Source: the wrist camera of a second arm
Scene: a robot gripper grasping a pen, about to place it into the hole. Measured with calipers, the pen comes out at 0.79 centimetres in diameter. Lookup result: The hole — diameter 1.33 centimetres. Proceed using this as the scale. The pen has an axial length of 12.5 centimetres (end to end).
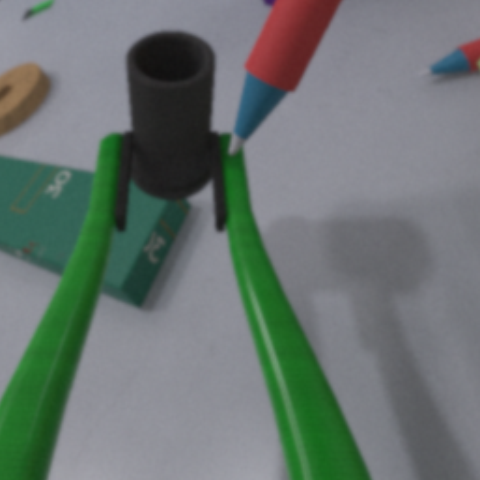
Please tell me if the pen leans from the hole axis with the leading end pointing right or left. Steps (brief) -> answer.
Leading end at (231, 153)
20 mm back along its center line: (293, 30)
If it were straight, that would be at (243, 46)
The difference has a component of 59.8 px right
At about 7.83 px/mm, that's 59.8 / 7.83 = 7.6 mm
Its rear end leans asin(7.6 / 20) = 22° that way, so its leading end points left
=> left
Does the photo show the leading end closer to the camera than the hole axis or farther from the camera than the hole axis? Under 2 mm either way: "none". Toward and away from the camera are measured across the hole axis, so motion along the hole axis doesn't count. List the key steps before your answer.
Leading end at (231, 153), hole at (170, 56)
Gap along the axis ≈ 2.9 mm
Pushed straight in, it lands at (230, 166)
Its miss has a component of 105.6 px closer to the camera
Scale that way ≈ 4.25 px/mm
Offset = 105.6 / 4.25 = 24.8 mm
=> closer
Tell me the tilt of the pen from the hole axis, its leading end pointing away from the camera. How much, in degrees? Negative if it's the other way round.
-27
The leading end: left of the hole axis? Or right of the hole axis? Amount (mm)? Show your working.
Leading end at (231, 153), hole at (170, 56)
Gap along the axis ≈ 2.9 mm
Pushed straight in, it lands at (230, 166)
Its miss has a component of 62.5 px right
Scale that way ≈ 5.9 px/mm
Offset = 62.5 / 5.9 = 10.6 mm
=> 10.6 mm right
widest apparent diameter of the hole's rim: 70 px
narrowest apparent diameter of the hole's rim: 45 px
